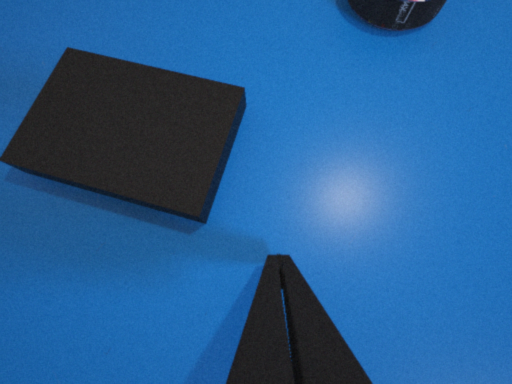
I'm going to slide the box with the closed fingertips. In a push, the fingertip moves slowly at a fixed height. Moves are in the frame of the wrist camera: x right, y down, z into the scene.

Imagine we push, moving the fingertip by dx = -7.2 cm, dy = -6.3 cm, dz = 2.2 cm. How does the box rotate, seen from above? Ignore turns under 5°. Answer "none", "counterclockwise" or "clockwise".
none

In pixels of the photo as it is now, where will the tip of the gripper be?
(173, 165)
